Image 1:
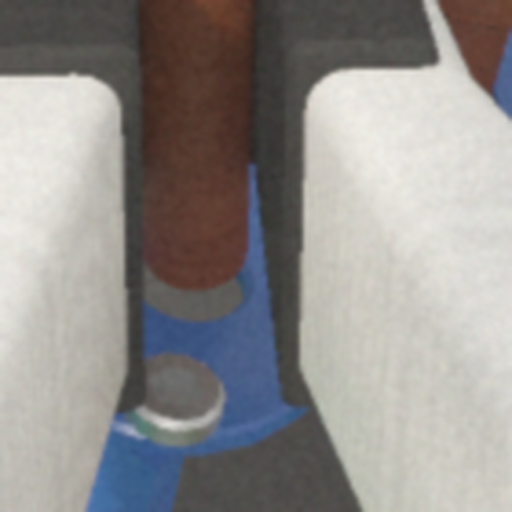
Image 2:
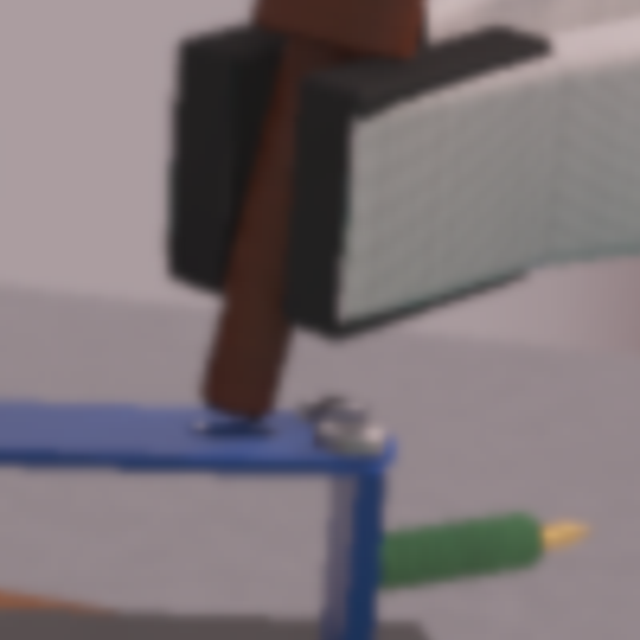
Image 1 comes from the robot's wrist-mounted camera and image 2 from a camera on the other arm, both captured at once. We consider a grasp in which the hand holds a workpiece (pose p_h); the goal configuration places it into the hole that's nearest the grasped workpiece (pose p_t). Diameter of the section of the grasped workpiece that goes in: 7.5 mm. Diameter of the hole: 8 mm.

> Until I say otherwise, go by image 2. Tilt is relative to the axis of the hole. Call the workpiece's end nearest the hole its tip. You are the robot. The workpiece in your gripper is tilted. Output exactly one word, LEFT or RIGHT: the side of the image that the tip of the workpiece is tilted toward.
LEFT

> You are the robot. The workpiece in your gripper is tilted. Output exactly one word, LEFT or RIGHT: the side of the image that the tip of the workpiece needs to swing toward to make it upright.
RIGHT

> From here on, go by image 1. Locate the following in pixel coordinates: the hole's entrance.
(191, 274)

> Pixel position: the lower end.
(194, 257)

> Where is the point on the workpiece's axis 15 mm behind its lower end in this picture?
(196, 113)

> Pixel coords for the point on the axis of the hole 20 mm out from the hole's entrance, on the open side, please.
(236, 56)

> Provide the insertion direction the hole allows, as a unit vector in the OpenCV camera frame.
[-0.14, 0.80, 0.58]

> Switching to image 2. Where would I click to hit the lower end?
(233, 413)

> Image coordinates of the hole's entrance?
(232, 430)

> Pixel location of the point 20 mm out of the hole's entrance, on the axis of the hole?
(245, 217)

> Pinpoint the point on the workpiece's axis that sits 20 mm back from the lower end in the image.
(286, 205)

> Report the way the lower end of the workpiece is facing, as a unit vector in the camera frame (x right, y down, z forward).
[-0.22, 0.91, 0.34]

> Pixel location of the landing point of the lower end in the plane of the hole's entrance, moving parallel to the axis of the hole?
(232, 430)

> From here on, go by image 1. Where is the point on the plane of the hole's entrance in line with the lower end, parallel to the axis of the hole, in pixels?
(191, 274)

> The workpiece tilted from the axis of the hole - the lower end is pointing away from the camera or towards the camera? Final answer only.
Away

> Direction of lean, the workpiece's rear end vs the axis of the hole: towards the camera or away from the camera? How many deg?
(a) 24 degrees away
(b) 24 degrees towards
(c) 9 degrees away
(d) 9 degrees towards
d
